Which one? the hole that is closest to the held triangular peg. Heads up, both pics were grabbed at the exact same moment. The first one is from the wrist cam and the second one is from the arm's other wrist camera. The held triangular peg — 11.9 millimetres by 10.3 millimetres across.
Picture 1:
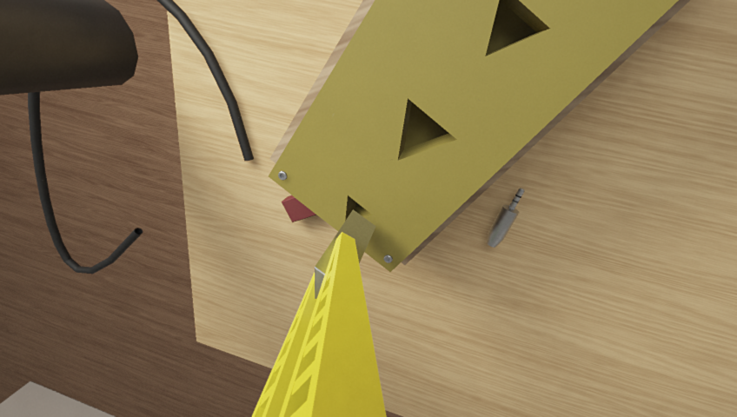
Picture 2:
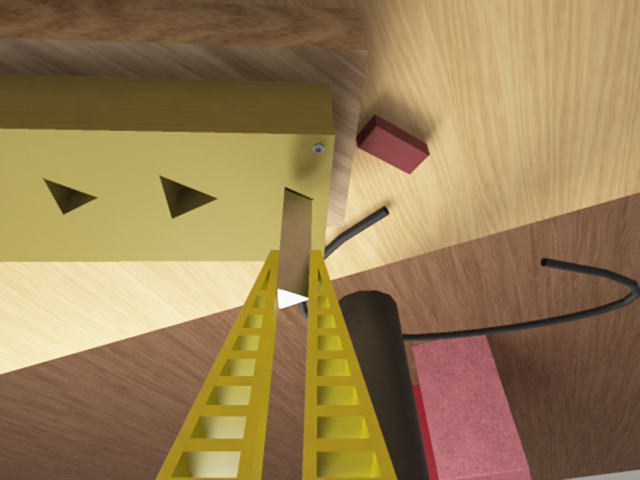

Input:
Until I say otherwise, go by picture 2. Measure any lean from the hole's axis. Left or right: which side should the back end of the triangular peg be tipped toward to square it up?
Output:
Right
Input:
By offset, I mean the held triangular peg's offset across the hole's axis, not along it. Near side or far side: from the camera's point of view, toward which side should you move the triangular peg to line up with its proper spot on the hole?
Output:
Far side
